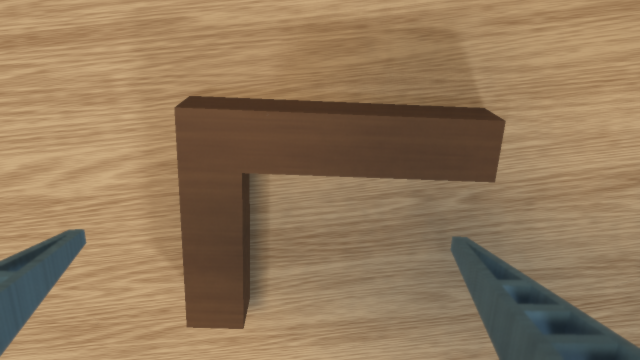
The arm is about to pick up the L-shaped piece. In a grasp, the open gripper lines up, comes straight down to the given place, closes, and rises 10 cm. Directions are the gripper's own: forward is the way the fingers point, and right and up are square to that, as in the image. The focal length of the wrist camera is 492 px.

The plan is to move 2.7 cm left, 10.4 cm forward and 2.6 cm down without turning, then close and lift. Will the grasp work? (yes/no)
yes

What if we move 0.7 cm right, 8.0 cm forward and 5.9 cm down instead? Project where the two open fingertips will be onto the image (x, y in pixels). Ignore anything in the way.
[192, 274] and [405, 278]

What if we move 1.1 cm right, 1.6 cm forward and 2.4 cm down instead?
[154, 284] and [464, 289]
